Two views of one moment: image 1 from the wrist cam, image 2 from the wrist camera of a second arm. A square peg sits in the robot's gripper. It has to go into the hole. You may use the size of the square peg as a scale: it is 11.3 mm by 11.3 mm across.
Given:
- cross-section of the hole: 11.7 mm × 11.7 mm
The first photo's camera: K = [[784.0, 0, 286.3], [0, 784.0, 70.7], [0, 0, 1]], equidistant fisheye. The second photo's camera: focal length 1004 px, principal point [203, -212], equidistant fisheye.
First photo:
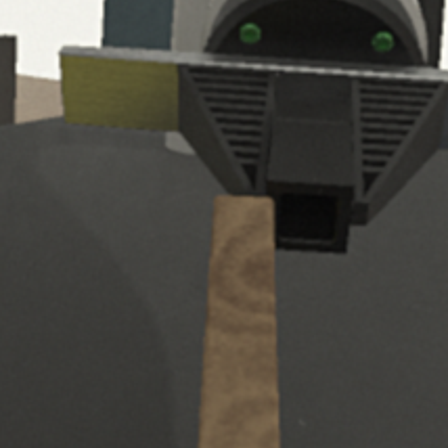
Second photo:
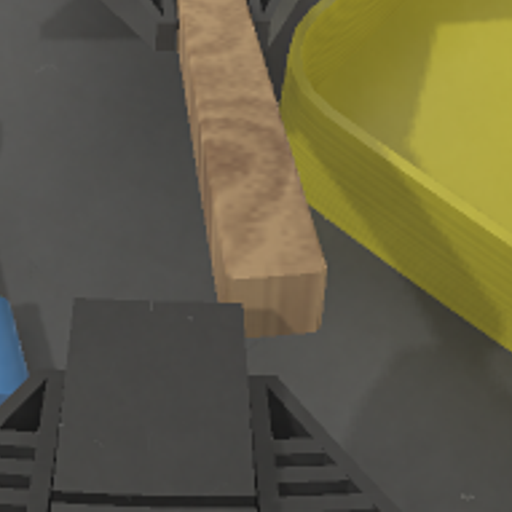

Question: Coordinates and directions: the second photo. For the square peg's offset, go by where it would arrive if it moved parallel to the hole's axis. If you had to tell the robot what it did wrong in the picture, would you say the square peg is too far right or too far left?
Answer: I'd say it's too far right.

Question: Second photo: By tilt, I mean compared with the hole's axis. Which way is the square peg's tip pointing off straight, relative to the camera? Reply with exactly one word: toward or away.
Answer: toward

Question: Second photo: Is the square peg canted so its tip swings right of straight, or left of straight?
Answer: Right

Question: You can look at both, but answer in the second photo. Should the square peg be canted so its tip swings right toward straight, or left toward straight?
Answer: Left

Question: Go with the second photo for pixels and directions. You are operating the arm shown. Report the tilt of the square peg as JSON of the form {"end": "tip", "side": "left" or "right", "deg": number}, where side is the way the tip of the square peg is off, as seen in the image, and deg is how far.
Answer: {"end": "tip", "side": "right", "deg": 5}

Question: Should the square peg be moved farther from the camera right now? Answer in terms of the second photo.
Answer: Yes

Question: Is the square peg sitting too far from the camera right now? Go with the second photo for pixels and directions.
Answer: No

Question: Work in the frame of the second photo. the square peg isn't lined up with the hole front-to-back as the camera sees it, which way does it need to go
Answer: back, away from the camera
